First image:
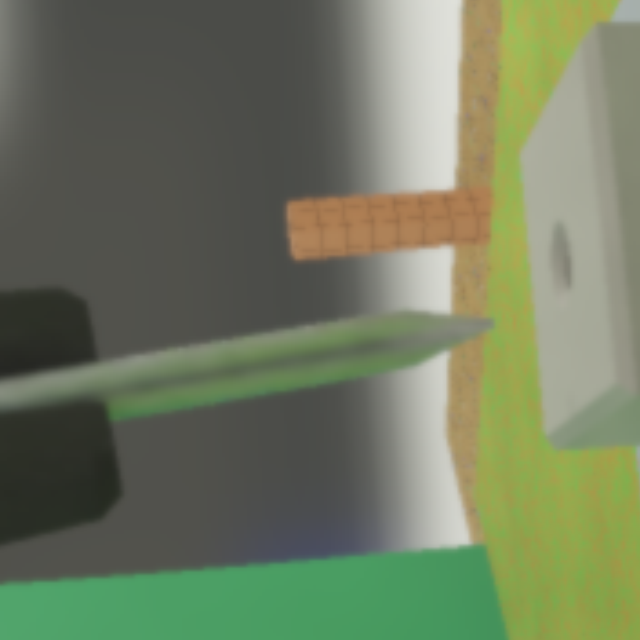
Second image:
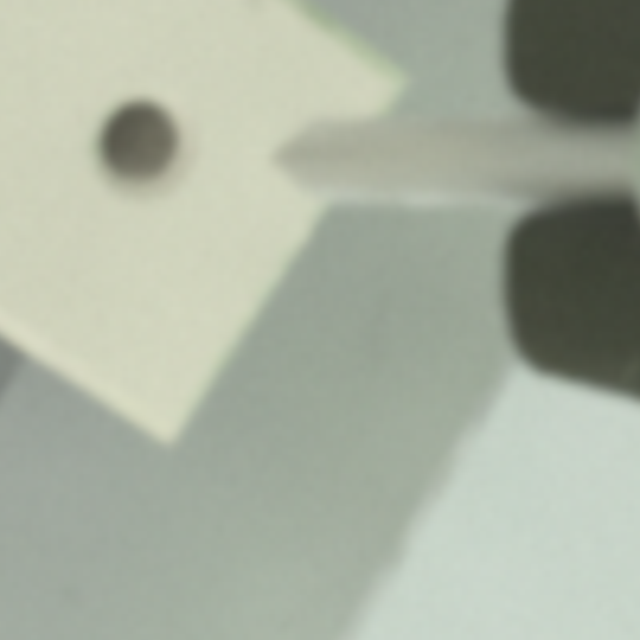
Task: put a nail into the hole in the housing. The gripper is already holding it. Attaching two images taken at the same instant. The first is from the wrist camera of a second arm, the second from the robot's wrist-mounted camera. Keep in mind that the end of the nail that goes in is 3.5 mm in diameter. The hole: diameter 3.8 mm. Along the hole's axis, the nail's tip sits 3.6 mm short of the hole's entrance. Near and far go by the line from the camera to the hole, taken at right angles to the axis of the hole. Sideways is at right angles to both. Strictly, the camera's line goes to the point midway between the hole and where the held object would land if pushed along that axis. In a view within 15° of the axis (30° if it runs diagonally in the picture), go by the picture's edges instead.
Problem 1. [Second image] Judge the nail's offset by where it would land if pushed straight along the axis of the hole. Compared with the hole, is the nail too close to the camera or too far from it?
Too far

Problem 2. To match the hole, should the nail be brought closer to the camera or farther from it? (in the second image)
Closer

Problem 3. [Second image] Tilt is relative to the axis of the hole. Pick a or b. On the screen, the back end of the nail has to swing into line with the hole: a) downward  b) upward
a

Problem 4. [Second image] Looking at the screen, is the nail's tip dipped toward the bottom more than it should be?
Yes
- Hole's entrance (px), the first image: (560, 264)
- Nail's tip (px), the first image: (493, 322)
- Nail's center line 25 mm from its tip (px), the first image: (81, 395)
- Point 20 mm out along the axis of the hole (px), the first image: (218, 278)
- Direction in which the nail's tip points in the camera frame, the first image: [0.96, -0.16, 0.21]
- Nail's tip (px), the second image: (274, 158)
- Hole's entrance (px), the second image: (145, 143)
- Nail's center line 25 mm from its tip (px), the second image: (571, 159)
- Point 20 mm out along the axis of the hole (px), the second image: (339, 230)
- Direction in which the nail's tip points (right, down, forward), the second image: [-0.25, -0.03, 0.97]
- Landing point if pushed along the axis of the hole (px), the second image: (241, 145)
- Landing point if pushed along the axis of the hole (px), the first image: (551, 320)
